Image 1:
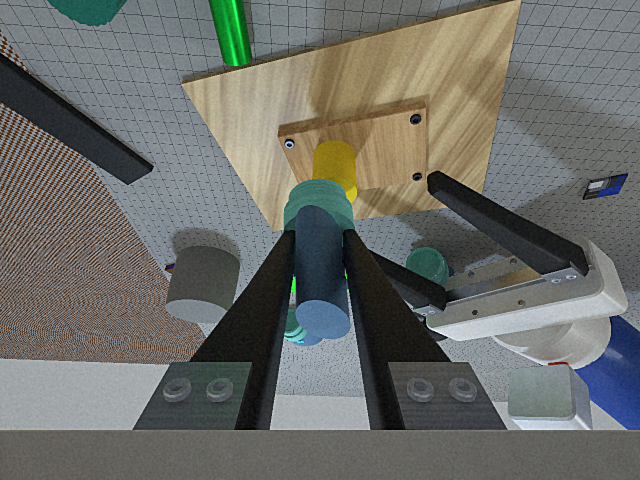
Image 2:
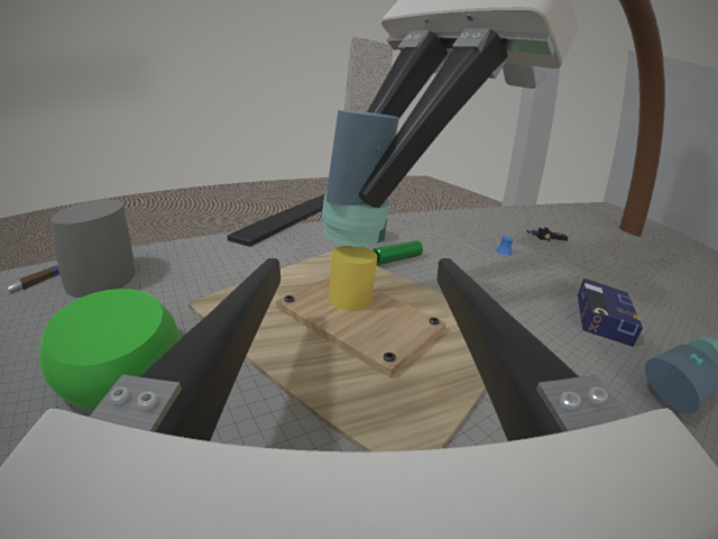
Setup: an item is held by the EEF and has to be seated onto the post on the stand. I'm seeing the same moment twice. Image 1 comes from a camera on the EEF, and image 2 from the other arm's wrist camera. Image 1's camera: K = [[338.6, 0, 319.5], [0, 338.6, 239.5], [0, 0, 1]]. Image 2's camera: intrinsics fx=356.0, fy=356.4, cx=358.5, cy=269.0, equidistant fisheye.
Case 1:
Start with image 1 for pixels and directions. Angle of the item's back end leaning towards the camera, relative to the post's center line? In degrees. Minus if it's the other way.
1
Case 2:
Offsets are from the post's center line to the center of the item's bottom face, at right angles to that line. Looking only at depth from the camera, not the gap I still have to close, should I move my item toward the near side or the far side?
Toward the far side.
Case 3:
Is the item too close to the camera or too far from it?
Too close
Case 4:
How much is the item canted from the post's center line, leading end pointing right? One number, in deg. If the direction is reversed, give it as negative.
-4
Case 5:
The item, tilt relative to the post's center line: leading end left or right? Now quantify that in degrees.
4 deg left
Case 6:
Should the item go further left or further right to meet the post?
right
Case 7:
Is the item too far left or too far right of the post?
left
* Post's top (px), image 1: (334, 193)
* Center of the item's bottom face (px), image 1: (317, 199)
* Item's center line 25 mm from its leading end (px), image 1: (319, 237)
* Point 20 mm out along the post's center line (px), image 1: (334, 222)
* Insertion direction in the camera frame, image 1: [0.02, -0.83, 0.56]
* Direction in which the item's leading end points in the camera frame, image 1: [-0.05, -0.81, 0.58]
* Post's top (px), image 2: (354, 254)
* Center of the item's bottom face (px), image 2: (351, 235)
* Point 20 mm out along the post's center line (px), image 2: (358, 219)
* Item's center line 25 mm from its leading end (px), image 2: (357, 193)
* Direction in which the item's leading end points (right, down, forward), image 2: [-0.15, 0.87, 0.46]
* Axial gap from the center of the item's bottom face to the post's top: 7.3 mm
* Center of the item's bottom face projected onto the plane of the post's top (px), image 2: (350, 247)
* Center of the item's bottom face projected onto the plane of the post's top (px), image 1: (317, 189)
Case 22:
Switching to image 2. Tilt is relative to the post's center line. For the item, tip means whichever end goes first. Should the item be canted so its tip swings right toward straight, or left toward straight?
Right
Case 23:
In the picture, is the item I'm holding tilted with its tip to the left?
Yes
